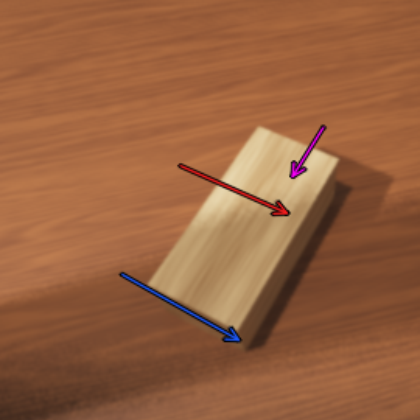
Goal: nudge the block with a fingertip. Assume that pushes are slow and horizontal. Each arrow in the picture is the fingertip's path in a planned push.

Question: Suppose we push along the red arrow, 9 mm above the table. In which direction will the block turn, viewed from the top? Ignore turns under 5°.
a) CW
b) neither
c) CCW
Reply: a
